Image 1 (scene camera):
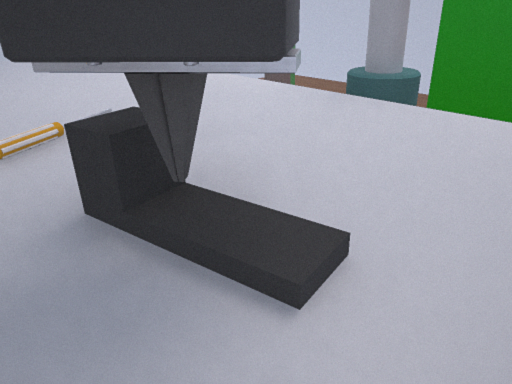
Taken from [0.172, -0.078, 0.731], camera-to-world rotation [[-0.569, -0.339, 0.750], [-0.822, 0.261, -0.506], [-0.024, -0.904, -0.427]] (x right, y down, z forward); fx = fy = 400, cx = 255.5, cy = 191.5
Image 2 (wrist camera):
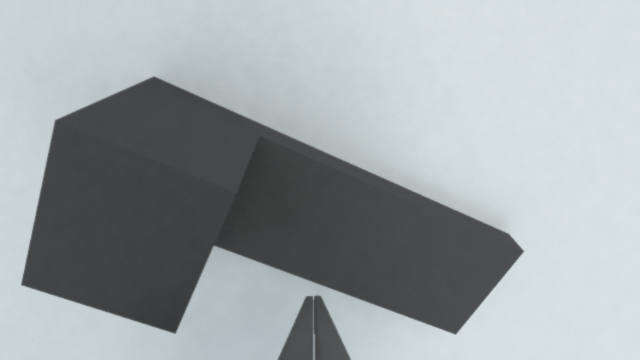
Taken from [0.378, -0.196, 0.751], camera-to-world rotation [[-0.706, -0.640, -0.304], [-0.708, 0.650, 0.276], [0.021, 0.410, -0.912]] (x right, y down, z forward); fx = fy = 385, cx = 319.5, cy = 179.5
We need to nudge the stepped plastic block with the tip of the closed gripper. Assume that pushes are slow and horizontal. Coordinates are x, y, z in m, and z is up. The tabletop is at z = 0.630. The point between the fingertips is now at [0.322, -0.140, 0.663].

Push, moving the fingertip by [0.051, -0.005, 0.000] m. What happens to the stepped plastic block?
It slides along with almost no turn.
